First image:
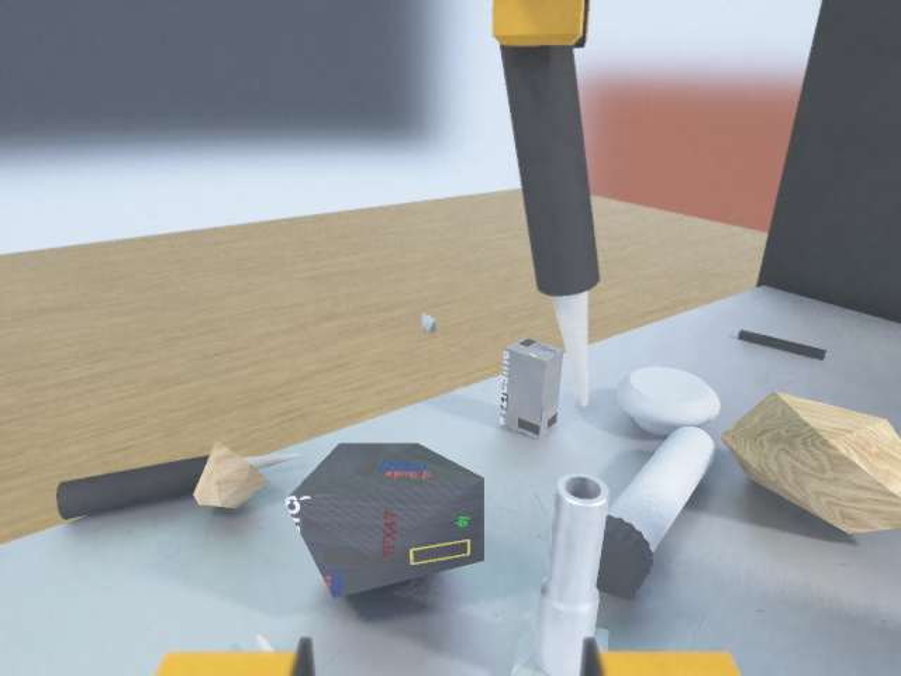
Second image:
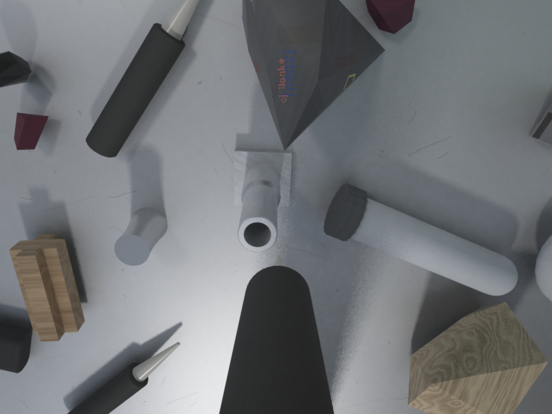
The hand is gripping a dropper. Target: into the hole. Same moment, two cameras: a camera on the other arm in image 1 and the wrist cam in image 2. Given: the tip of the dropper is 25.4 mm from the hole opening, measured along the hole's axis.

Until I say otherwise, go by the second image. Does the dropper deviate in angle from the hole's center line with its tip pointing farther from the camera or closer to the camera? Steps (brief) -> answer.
If it were straight, the dropper would be seen about 28° from end-on
It's seen about 16° from end-on
Its rear end leans 28 - 16 = 12° closer to the camera, so its tip points farther from the camera
=> Farther
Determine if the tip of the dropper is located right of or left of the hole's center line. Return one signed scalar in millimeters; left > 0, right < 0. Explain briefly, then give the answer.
Tip at x=278, y=258, hole at x=257, y=234
Gap along the axis ≈ 25.4 mm
Pushed straight in, it lands at x=277, y=229
Its miss has a component of 20.1 px right
Scale that way ≈ 2.38 px/mm
Offset = 20.1 / 2.38 = 8.4 mm
=> -8.4
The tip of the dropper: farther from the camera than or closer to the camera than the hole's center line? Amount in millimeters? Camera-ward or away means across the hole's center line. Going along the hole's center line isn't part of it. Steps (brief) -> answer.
The second image: tip at x=278, y=258, hole at x=257, y=234
The first image: tip at x=584, y=404, hole at x=582, y=487
Let g be the gap along the axis, d the offset away from the second image's camera, and s the offset to the right in the second image
s ≈ 8.5 mm
In the second image it looks 7.9 mm out along the axis: 0.43 g + 0.9 d - 0.05 s = 7.9
In the first image it looks 25.6 mm out along the axis: 0.81 g - 0.01 d + 0.59 s = 25.6
Solving: g = 25.4 mm, d = -2.9 mm
=> 2.9 mm closer
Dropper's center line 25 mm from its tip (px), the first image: x=574, y=331
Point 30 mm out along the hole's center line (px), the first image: x=593, y=406
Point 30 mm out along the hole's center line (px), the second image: x=254, y=270
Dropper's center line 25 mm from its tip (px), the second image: x=277, y=279
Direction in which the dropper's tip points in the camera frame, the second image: [0.01, -0.16, 0.99]
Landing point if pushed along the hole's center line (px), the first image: x=576, y=471
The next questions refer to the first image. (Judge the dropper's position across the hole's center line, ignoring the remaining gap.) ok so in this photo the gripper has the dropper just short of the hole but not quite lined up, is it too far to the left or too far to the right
too far to the left
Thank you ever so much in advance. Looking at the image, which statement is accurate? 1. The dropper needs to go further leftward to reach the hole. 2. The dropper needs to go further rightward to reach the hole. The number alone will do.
2
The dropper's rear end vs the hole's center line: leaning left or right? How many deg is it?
13° left
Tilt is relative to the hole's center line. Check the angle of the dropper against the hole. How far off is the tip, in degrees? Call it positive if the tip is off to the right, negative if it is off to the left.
+13°
